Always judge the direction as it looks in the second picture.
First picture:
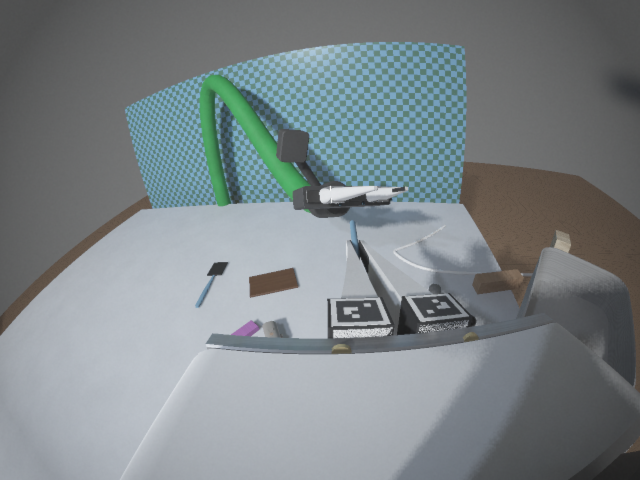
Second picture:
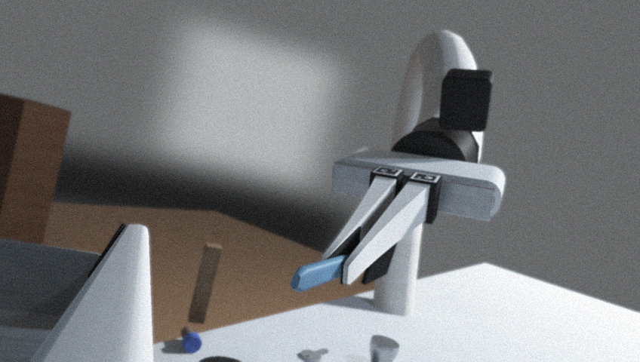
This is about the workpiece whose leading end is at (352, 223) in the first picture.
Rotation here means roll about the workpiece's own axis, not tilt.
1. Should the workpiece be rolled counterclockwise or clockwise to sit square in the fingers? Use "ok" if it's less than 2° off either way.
Counterclockwise

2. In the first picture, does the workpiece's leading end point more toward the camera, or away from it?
Away
